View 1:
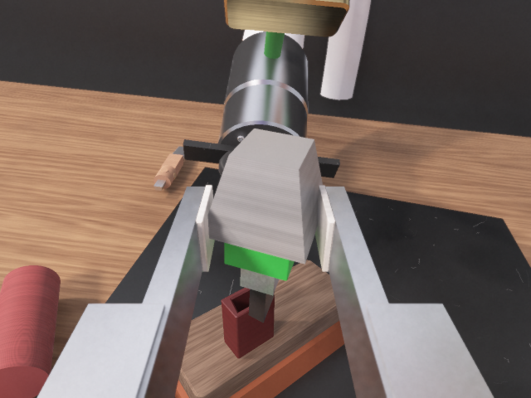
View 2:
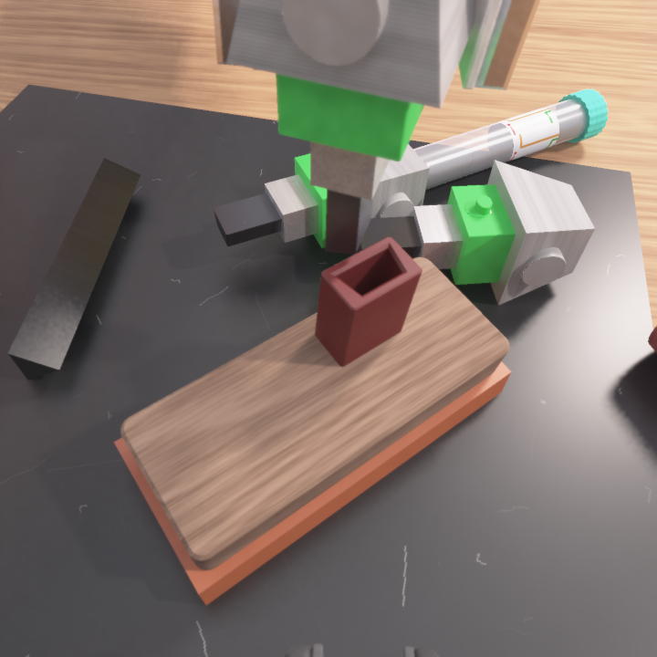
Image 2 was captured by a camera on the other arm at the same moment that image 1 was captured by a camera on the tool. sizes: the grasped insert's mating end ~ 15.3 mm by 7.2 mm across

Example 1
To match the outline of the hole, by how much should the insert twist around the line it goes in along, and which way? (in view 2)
Clockwise, 35°.

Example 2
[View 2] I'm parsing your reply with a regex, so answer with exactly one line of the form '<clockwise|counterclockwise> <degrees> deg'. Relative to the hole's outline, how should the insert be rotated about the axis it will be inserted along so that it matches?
clockwise 35 deg

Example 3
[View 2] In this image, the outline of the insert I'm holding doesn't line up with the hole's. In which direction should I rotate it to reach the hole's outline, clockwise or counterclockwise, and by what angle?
Clockwise, 35°.

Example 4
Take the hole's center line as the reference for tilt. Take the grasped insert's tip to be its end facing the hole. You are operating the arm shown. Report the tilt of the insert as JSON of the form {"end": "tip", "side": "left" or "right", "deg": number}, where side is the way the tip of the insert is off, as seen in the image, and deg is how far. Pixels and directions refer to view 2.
{"end": "tip", "side": "right", "deg": 4}

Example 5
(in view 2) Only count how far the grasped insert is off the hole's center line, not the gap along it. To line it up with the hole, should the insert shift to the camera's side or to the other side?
the camera's side

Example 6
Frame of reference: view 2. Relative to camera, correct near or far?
Near

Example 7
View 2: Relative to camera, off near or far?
Far

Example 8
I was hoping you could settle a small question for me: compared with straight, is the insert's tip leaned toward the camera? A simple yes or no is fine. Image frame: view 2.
Yes

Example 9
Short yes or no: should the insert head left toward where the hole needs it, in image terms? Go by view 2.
No
